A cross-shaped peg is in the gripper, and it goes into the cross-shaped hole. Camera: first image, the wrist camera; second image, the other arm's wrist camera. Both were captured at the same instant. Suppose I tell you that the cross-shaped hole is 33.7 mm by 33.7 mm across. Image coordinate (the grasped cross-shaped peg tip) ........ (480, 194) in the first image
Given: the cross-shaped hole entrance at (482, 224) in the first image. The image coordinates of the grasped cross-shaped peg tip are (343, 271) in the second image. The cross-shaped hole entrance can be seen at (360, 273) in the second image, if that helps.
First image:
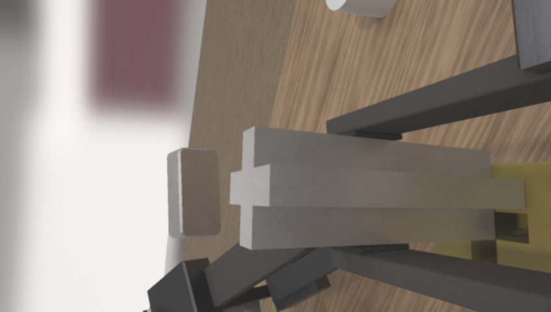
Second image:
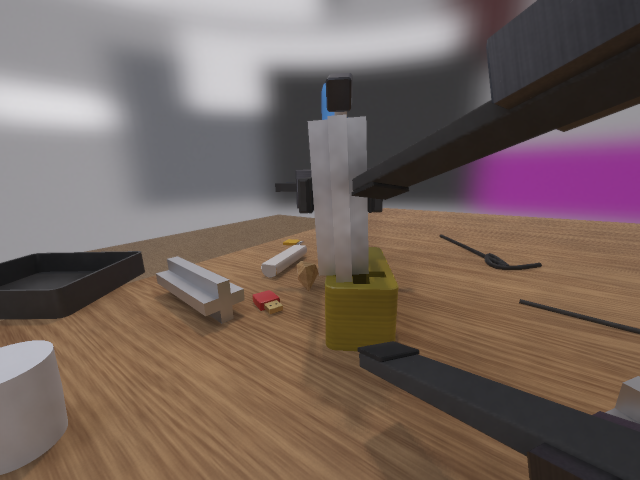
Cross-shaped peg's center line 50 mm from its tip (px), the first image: (378, 191)
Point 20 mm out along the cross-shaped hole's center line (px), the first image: (447, 227)
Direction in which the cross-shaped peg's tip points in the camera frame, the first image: [0.91, 0.07, 0.40]
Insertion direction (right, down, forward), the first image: [0.90, 0.02, 0.44]
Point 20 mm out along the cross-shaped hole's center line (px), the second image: (360, 245)
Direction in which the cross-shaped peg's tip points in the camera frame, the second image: [0.07, 0.96, 0.28]
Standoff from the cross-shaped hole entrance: 1.1 mm
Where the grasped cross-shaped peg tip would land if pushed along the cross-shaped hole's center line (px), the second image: (343, 273)
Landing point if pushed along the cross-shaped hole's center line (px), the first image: (482, 194)

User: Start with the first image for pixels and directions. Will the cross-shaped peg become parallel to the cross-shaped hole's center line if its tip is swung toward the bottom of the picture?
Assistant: No

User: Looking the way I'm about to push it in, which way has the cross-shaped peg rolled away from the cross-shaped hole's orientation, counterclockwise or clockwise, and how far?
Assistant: Counterclockwise, 2°.

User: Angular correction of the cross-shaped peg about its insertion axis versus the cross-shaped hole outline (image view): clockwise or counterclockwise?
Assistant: clockwise

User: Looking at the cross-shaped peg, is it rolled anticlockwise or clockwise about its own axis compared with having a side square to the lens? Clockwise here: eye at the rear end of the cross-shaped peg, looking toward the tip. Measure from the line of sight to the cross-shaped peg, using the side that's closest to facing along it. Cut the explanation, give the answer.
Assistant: Anticlockwise

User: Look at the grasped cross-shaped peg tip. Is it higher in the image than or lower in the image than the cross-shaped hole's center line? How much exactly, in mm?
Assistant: Higher, 11.3 mm

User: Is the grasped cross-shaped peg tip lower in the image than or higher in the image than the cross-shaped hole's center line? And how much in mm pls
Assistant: Higher, 11.3 mm

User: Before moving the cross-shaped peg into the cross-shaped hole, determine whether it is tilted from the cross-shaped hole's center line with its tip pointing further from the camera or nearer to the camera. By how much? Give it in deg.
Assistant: Nearer, 2 degrees

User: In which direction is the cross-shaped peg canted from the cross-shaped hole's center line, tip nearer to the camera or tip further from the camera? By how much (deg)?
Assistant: Nearer, 2 degrees
